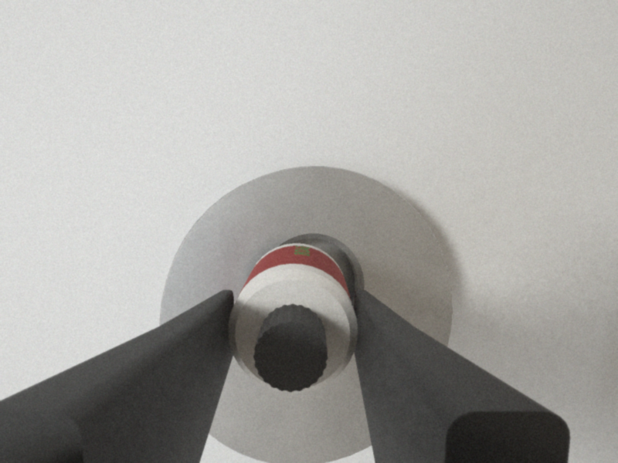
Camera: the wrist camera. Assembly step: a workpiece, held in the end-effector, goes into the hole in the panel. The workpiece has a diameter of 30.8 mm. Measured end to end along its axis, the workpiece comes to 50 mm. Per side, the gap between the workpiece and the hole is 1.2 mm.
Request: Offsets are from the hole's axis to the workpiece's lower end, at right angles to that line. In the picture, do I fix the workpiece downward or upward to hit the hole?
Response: Fix it downward in the picture.
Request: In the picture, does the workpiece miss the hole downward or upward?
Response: It misses upward in the picture.
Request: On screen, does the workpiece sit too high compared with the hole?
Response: Yes
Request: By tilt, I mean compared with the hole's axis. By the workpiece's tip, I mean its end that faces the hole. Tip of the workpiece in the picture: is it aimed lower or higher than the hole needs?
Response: higher
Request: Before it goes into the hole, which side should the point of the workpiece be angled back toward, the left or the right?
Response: It should be angled back toward the left.
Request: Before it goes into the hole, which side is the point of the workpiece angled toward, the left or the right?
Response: It's angled toward the right.
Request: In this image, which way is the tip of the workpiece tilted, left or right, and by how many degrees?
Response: Right, 15 degrees
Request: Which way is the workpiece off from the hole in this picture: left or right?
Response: left
